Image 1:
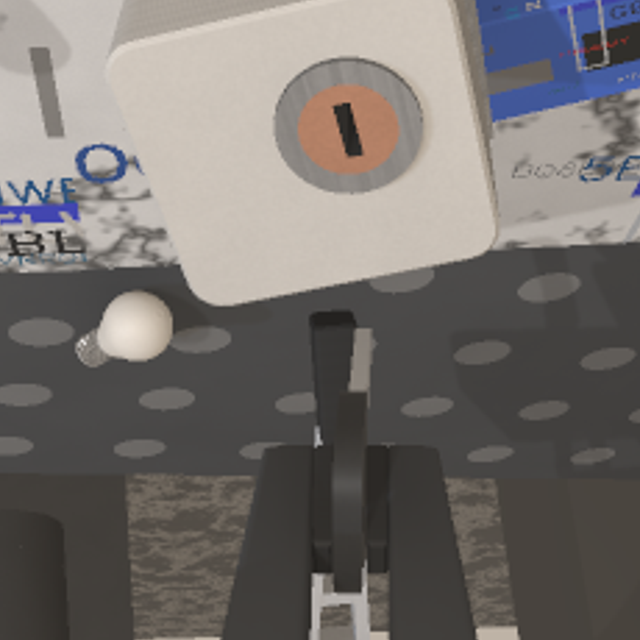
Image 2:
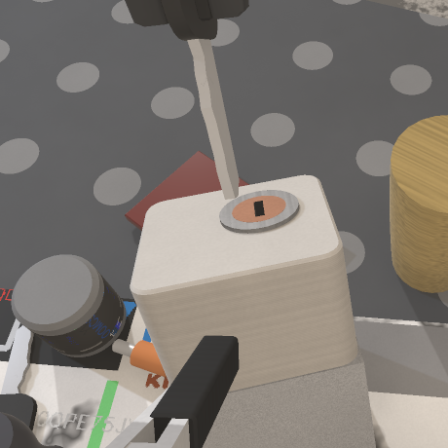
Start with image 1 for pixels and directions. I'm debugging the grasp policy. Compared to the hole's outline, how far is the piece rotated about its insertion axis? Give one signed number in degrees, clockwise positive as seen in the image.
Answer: 14°

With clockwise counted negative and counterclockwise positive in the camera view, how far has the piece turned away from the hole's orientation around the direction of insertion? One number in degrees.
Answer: -14°

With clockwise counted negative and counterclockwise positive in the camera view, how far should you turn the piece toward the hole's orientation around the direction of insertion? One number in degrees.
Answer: +14°

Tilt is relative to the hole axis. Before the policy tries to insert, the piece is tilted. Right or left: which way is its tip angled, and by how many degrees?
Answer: Right, 2 degrees

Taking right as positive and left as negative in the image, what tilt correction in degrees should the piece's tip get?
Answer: -2°

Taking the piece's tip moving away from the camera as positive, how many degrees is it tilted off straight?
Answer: 15°

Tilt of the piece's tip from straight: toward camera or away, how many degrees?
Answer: Away, 15°

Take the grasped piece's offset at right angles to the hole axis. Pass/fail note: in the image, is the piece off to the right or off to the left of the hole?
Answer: Off to the right

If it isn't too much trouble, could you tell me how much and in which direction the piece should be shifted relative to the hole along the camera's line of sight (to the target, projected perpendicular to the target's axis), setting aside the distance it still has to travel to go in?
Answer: 25.5 mm toward the camera

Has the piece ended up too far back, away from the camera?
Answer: Yes
